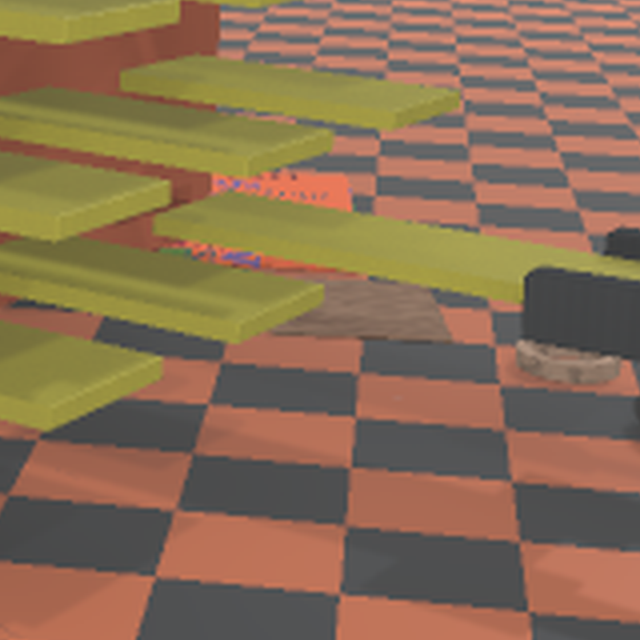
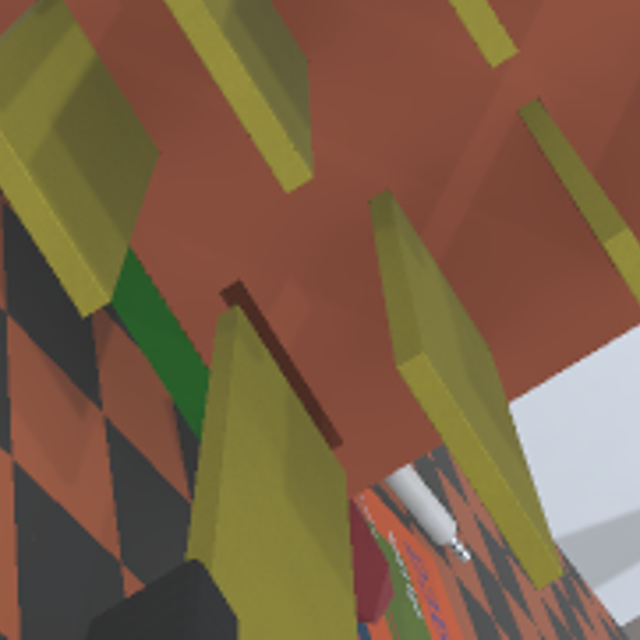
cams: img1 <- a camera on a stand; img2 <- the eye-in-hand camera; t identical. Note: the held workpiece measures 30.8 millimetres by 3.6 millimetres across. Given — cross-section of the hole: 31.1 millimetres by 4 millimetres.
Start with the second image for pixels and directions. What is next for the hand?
It's lined up and straight, so push it straight in.
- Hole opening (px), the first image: (154, 204)
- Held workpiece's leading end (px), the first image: (191, 211)
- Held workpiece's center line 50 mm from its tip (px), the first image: (418, 252)
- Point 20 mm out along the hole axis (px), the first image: (239, 220)
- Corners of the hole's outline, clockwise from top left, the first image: (113, 208), (192, 183), (191, 201), (112, 227)
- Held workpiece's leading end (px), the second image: (281, 394)
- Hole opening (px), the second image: (281, 367)
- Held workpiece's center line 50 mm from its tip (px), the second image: (278, 597)
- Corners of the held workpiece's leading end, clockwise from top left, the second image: (217, 315), (238, 303), (345, 472), (325, 484)
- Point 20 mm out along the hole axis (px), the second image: (280, 430)
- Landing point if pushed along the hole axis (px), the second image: (282, 367)
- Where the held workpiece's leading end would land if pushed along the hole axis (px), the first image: (154, 204)
